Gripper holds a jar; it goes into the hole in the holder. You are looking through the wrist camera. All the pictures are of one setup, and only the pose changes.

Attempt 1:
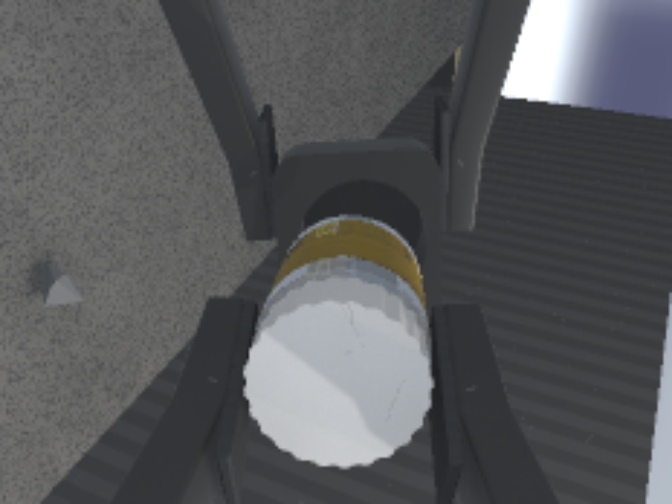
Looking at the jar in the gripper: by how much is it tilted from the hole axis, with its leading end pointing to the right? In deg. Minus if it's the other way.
2
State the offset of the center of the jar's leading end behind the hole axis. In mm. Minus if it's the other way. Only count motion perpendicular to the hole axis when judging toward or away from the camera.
3.3
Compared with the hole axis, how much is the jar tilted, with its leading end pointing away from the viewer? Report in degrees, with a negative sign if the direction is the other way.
0
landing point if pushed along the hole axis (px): (351, 254)
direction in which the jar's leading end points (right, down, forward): [0.06, -0.34, 0.94]
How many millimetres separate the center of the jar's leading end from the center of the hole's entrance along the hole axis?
Unclear at this size: probably 11 to 30 mm. A closer look would settle it.

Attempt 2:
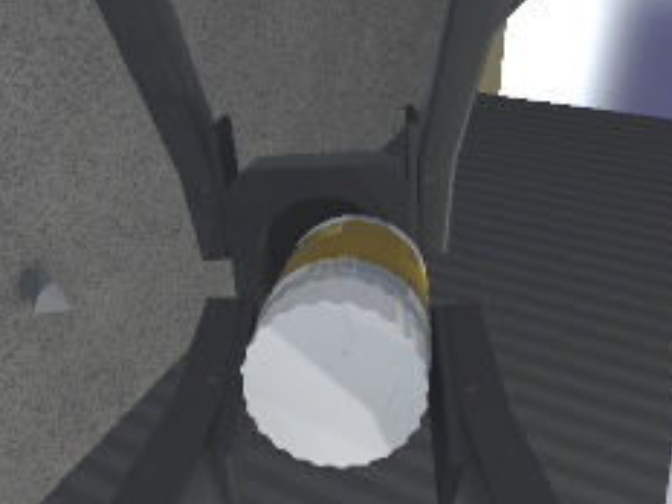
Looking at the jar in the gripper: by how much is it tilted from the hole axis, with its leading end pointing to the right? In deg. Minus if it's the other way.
2
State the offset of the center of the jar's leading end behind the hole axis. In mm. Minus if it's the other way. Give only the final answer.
0.8
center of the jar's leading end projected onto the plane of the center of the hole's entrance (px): (357, 273)
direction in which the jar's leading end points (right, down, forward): [0.10, -0.34, 0.93]
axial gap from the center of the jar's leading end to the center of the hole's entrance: 4.7 mm

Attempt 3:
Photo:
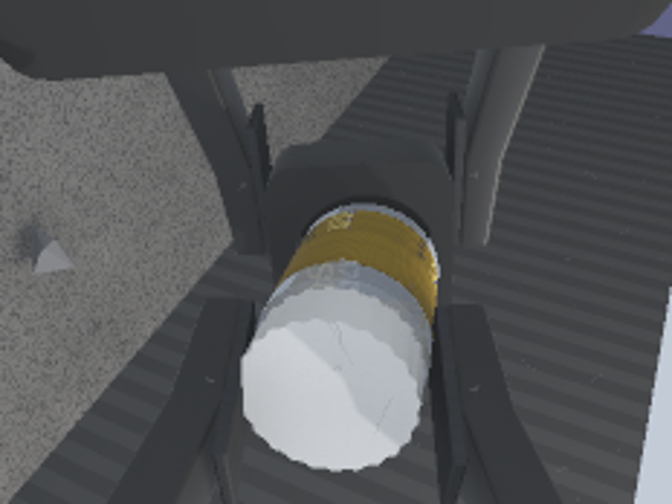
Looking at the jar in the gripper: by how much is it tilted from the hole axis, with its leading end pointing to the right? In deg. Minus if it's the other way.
9
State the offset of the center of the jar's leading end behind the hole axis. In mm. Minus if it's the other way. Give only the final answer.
-0.1
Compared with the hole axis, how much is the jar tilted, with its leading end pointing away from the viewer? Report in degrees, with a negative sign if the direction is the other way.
1
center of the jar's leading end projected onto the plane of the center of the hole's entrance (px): (368, 261)
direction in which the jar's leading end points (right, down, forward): [0.17, -0.45, 0.88]
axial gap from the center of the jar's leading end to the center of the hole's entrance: 3.1 mm

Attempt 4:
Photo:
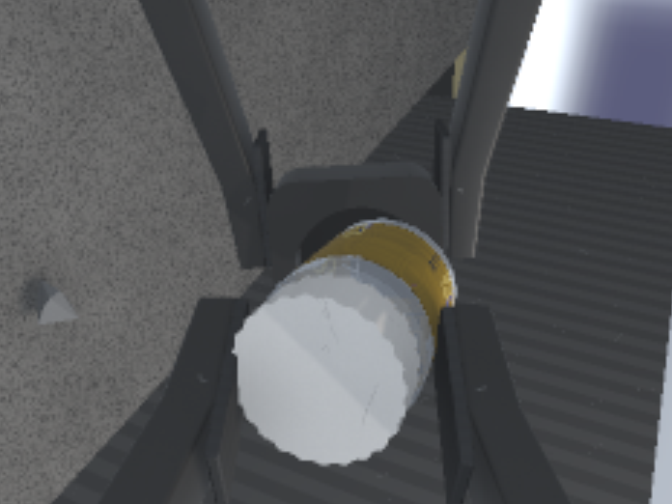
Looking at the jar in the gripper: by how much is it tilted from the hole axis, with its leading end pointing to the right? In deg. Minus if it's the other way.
16
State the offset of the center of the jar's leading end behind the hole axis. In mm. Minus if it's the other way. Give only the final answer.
-0.9
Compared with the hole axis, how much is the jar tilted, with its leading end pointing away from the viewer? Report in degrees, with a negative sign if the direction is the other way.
3
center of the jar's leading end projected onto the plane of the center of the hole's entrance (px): (384, 267)
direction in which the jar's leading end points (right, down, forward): [0.30, -0.30, 0.90]
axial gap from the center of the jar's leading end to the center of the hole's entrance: 14.1 mm

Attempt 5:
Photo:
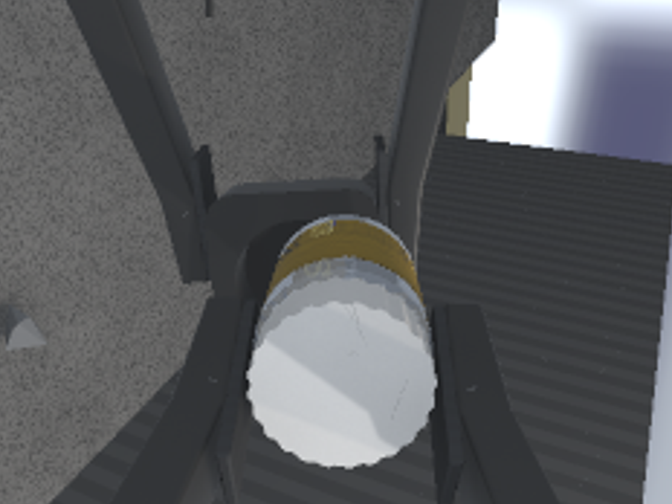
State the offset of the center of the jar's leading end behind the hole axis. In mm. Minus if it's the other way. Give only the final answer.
-7.0
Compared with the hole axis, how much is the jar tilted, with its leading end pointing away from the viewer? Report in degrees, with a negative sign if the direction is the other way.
-4
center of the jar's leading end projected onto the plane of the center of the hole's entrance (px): (345, 267)
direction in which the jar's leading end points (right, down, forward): [0.02, -0.35, 0.94]
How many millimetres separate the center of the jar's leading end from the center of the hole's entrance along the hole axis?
Unclear at this size: probably 1 to 20 mm. A closer look would settle it.

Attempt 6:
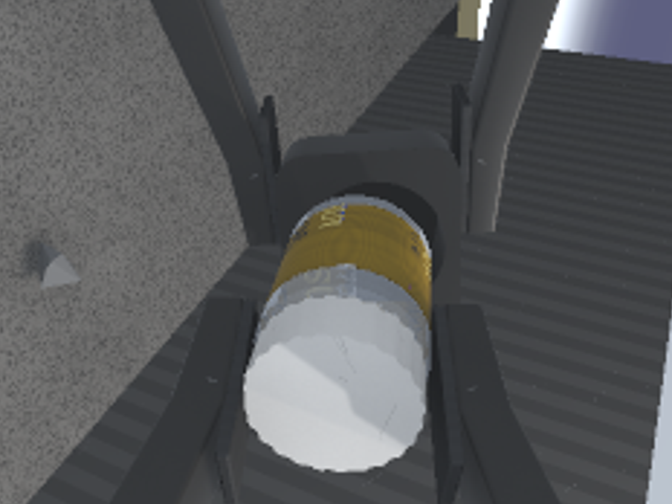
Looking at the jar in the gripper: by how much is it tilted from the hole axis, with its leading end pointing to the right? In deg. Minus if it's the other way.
6
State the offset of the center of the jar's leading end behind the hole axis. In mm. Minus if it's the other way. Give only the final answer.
-1.2
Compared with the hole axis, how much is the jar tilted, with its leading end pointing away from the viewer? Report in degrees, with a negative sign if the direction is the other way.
-7
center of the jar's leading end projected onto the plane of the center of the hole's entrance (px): (359, 245)
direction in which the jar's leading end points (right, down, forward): [0.12, -0.53, 0.84]
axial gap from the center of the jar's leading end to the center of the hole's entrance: 7.0 mm

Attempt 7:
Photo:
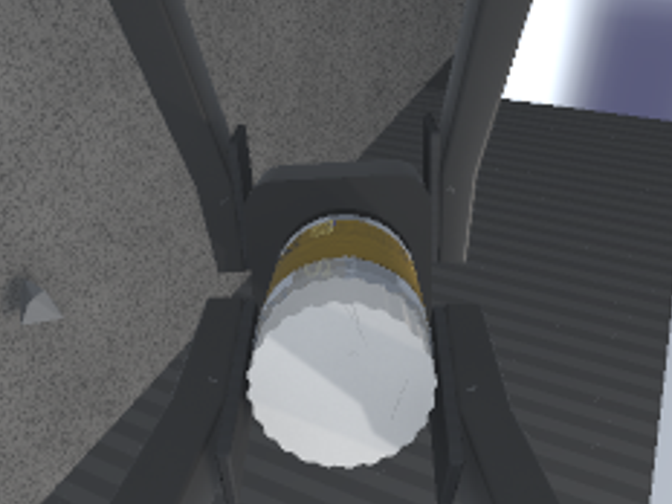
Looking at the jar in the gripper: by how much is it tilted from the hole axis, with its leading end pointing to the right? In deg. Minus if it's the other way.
0
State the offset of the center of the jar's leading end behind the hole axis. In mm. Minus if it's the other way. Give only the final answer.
0.0
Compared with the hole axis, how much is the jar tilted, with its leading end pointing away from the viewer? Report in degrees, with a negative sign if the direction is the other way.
0
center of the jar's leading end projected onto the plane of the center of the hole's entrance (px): (345, 277)
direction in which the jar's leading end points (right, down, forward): [0.02, -0.35, 0.94]
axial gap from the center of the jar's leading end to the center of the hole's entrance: 1.9 mm

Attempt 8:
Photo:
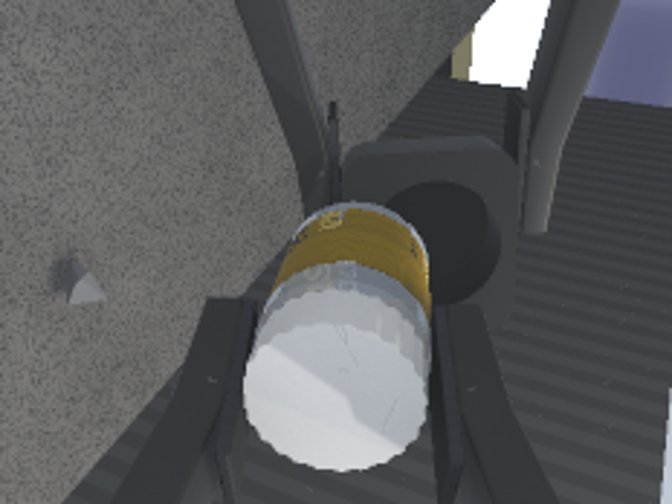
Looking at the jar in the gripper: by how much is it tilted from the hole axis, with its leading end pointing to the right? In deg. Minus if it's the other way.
7
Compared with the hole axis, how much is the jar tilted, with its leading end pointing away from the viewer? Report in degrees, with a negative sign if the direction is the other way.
-5
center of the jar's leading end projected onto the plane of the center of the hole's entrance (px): (357, 246)
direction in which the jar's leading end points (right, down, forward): [0.10, -0.47, 0.88]
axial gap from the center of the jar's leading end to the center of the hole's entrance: 14.0 mm
